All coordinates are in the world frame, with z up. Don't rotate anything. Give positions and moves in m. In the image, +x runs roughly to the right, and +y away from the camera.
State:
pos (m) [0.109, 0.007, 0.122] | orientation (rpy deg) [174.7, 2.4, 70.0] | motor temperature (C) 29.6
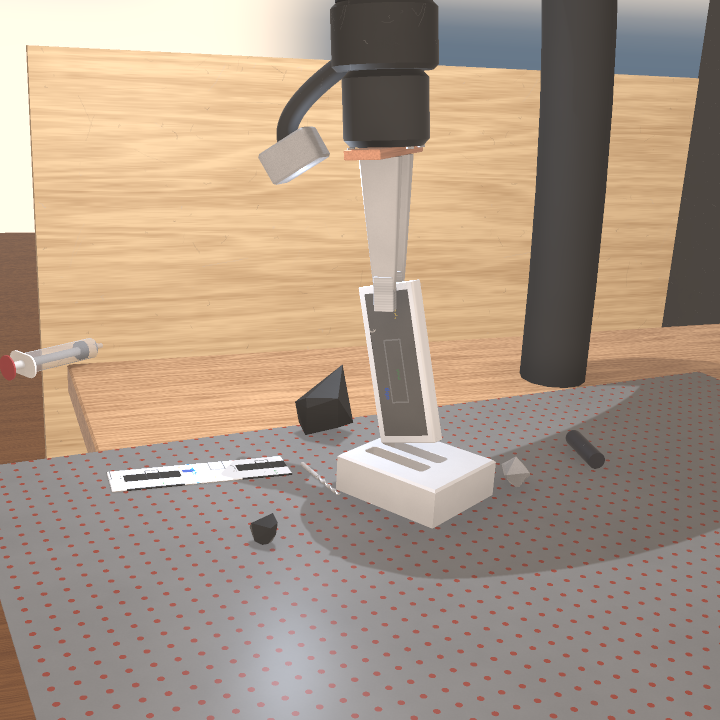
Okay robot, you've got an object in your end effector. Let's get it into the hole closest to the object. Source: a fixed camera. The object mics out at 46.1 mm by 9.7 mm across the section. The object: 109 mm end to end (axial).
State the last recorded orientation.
[174.7, 2.4, 70.0]

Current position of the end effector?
[0.109, 0.007, 0.122]
